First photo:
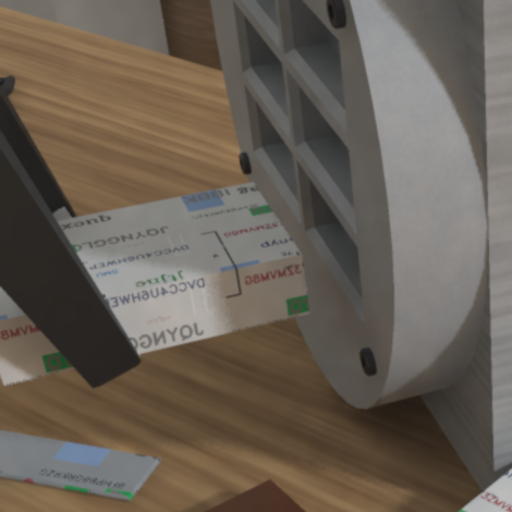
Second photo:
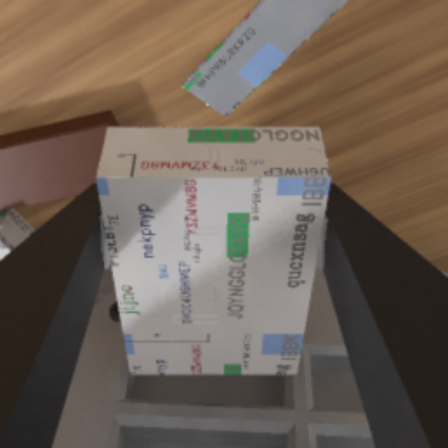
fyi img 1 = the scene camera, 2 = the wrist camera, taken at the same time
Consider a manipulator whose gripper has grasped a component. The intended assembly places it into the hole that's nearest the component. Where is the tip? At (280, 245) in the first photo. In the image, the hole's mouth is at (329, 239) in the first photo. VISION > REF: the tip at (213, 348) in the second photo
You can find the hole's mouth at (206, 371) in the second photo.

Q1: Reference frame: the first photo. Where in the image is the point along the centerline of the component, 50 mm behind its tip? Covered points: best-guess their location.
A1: (56, 293)
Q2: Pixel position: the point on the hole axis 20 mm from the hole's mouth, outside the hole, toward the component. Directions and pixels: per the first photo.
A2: (244, 257)
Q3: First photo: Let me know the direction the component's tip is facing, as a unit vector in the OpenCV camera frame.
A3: [0.91, -0.25, 0.33]
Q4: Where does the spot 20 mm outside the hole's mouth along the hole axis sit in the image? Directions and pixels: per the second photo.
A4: (205, 328)
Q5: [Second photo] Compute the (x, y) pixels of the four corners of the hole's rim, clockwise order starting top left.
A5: (133, 342), (283, 349), (286, 402), (124, 395)
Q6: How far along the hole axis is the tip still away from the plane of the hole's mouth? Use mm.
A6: 11.1 mm
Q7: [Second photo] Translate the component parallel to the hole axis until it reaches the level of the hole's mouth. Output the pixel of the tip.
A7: (213, 371)
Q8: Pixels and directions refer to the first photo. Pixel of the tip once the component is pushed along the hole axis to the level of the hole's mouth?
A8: (326, 235)
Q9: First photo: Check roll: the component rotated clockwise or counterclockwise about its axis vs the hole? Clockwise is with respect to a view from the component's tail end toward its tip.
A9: counterclockwise
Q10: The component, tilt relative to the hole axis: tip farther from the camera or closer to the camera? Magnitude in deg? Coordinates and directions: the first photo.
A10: 0°
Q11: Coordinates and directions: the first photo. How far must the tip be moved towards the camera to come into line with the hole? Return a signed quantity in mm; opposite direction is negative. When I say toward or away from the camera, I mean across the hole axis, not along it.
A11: 1.6
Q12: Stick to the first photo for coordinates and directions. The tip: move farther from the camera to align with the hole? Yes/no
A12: no
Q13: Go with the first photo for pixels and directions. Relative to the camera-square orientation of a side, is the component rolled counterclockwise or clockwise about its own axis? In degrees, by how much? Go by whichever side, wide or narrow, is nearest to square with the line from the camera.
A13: clockwise, 27°
